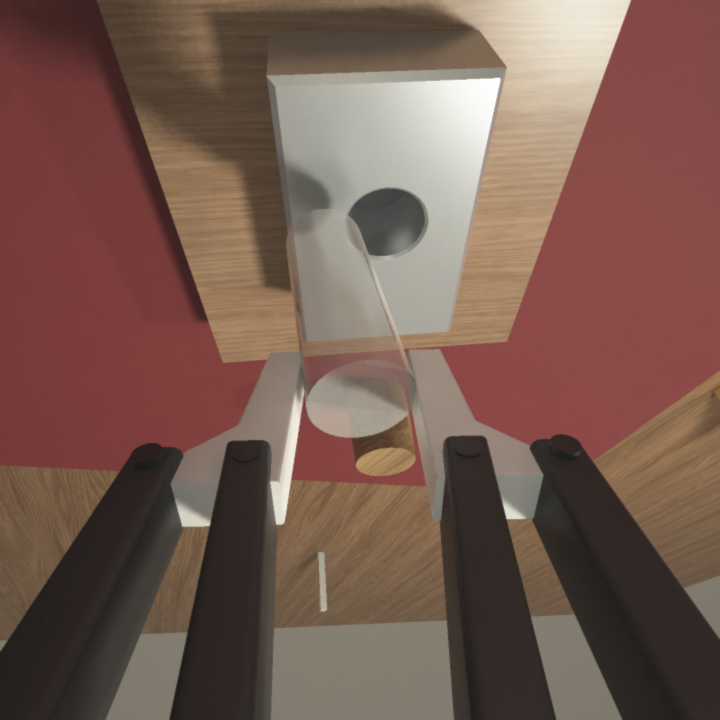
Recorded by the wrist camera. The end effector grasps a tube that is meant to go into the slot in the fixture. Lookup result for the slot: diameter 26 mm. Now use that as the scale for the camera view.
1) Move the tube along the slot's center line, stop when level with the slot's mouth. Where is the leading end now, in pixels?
(321, 214)

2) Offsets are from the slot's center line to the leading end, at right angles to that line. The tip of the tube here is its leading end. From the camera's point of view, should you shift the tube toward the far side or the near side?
The far side

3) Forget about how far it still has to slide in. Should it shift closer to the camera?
No

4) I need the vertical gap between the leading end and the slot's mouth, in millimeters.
14.2 mm

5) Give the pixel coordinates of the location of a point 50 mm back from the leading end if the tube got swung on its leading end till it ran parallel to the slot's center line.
(335, 379)

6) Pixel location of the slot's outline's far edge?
(388, 257)

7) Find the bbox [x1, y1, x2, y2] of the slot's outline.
[346, 190, 425, 257]

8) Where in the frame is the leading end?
(323, 242)

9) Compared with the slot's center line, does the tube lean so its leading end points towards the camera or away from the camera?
Away

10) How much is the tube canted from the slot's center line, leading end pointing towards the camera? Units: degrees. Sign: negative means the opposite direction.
-8

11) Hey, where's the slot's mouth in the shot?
(385, 226)

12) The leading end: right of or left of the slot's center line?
Left

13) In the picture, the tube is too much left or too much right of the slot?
Too much left

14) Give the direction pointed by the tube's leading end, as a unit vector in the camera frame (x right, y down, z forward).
[-0.18, -0.66, 0.73]

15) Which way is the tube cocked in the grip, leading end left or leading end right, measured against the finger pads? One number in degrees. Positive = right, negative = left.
-9

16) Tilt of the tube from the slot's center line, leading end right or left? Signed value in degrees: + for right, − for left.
-5

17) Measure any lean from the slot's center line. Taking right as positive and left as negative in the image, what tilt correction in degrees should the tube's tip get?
5°
